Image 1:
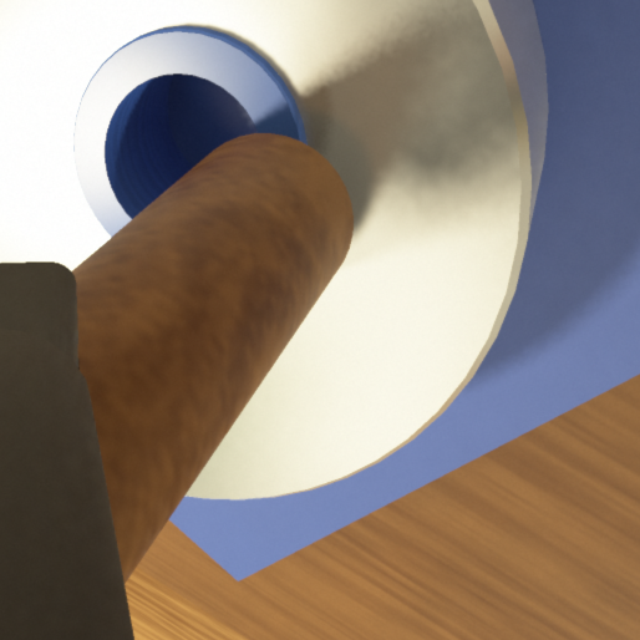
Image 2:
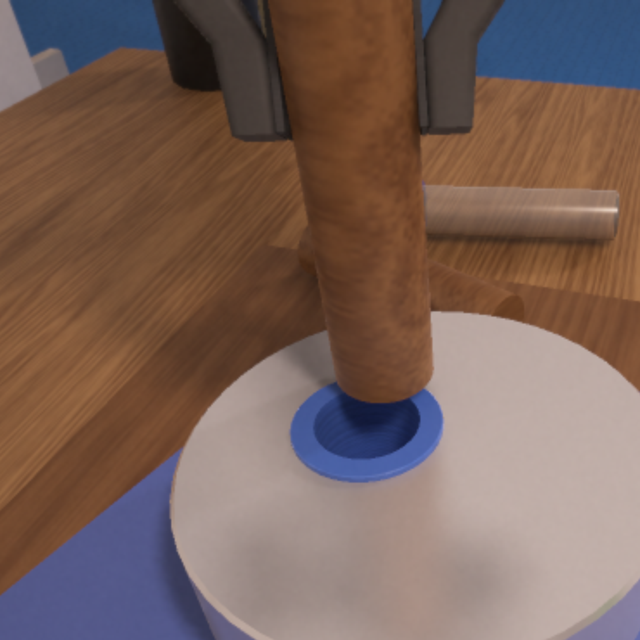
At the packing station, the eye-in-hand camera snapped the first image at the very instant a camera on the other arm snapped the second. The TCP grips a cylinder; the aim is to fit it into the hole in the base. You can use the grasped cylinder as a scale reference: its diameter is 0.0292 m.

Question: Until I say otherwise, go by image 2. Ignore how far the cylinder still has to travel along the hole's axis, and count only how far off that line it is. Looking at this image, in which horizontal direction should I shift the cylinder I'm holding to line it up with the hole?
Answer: To the left.
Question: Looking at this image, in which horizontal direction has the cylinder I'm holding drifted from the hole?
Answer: To the right.
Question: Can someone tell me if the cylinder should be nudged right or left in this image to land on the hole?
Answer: It should be nudged left.
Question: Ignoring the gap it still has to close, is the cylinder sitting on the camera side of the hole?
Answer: No
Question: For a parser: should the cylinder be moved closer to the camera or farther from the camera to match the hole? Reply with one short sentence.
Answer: It should be moved closer to the camera.
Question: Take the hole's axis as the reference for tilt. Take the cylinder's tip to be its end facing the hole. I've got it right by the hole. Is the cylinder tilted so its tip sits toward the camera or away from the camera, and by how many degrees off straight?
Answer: Tip away from the camera, 2.8°
